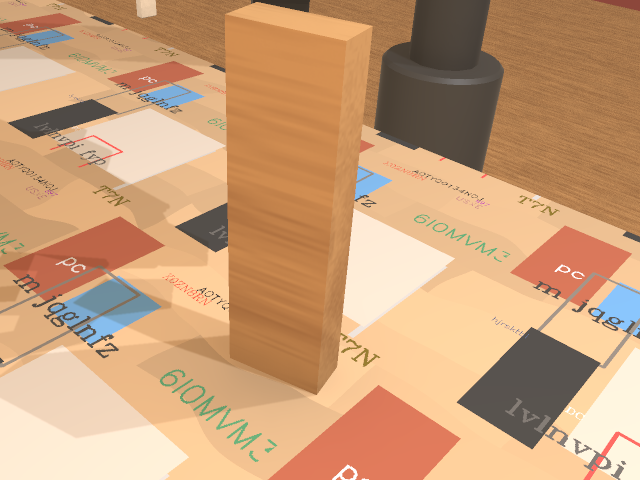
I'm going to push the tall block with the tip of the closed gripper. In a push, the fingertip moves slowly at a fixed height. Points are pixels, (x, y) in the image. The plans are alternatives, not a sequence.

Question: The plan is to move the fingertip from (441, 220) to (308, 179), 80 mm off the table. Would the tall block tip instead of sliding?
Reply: Yes.

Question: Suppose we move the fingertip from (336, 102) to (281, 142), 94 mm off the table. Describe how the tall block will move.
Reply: It starts to tip over.
